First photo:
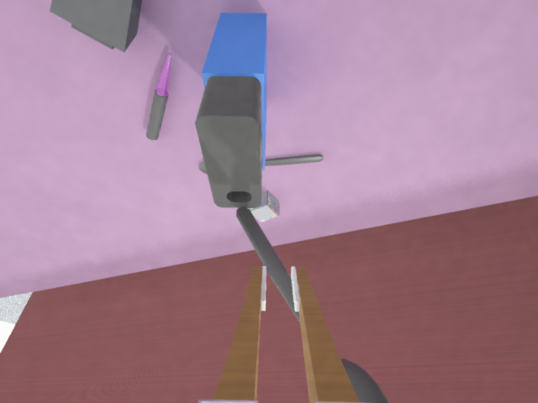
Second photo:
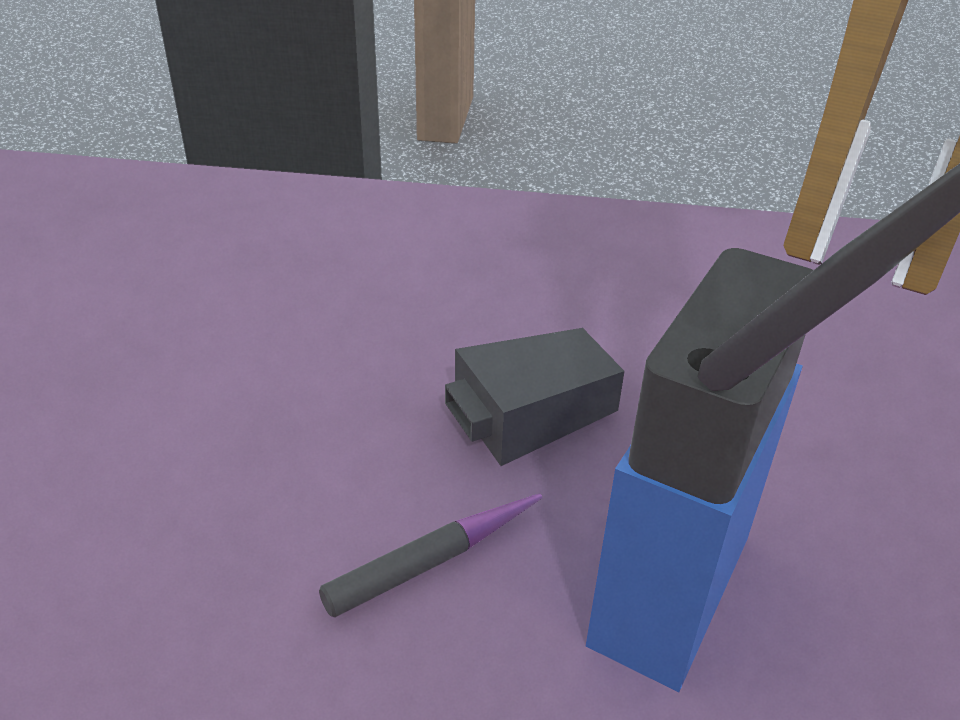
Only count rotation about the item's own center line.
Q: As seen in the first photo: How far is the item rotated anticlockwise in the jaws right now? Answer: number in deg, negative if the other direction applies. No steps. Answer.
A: -1
